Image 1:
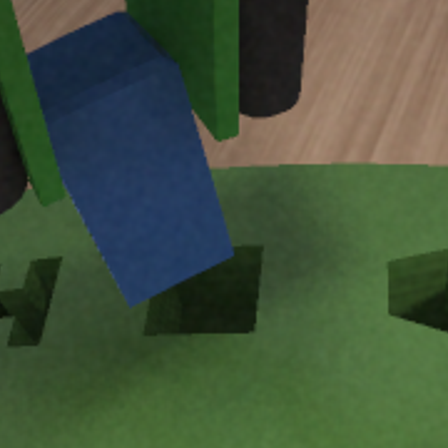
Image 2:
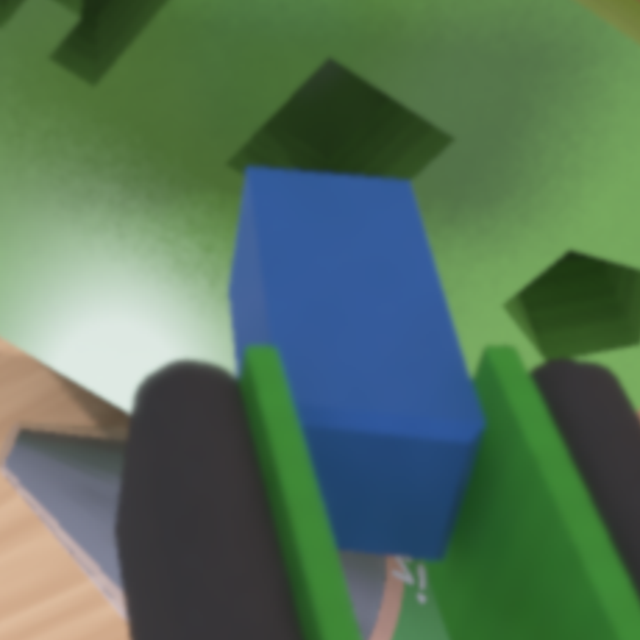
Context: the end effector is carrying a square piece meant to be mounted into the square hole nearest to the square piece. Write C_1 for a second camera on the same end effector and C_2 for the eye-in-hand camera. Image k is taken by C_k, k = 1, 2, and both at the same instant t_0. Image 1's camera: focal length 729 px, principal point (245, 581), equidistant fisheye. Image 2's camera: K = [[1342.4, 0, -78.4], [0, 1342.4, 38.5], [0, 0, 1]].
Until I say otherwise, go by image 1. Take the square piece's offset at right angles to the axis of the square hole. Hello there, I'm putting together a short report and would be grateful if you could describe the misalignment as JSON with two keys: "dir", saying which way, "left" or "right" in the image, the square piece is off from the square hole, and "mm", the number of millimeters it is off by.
{"dir": "left", "mm": 2.9}
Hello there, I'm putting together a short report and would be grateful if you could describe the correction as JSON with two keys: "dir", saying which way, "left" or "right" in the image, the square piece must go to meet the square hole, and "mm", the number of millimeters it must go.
{"dir": "right", "mm": 2.9}
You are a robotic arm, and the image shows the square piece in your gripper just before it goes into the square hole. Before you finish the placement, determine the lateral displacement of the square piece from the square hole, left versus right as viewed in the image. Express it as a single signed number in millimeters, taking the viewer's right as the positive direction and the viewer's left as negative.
-2.9 mm
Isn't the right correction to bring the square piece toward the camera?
No
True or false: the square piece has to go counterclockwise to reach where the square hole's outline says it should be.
False.
